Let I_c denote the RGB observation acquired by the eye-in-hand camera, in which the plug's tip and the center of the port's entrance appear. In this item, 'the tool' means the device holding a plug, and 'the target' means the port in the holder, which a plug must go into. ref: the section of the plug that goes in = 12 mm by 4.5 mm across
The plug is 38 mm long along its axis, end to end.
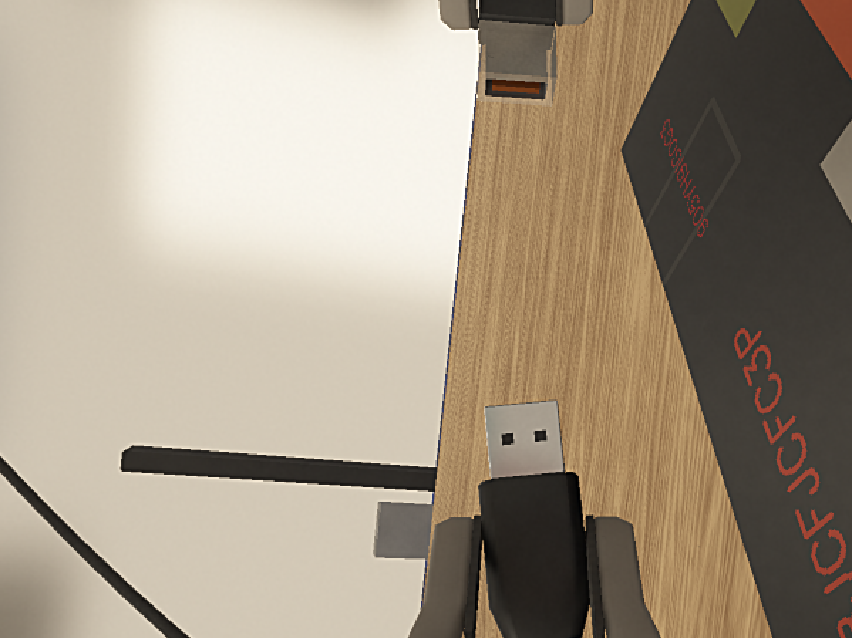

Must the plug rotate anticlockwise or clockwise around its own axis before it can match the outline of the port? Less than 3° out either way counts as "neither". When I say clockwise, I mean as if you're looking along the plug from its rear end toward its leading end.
Clockwise

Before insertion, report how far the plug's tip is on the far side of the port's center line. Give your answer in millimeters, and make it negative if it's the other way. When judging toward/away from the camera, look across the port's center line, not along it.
-7.1

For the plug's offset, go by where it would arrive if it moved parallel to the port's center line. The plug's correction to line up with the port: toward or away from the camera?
Away

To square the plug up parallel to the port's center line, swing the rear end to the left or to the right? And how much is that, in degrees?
Left, 6°

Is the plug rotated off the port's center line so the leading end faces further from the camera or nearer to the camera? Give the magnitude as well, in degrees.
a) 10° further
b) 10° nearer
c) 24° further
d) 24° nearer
b

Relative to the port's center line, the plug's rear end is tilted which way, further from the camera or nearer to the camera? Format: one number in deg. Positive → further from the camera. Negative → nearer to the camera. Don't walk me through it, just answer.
+10

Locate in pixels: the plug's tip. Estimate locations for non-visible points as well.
(520, 405)

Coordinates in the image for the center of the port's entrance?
(516, 89)

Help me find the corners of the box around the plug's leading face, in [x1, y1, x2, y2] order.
[483, 399, 557, 410]

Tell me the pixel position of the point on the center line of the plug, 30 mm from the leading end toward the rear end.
(539, 589)

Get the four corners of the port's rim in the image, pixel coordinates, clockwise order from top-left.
(486, 78), (547, 83), (544, 100), (485, 95)

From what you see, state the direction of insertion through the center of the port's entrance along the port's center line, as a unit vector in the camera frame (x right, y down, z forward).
[-0.01, -0.95, 0.32]

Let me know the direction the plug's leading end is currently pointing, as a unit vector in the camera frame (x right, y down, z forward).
[-0.10, -0.99, 0.14]

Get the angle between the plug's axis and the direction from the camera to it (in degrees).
80°

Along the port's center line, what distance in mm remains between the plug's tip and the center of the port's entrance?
70.6 mm

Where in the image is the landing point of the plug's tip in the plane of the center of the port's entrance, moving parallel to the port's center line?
(520, 62)

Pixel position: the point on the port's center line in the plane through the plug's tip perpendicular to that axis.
(515, 419)

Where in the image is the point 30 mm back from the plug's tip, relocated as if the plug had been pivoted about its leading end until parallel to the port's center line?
(520, 589)
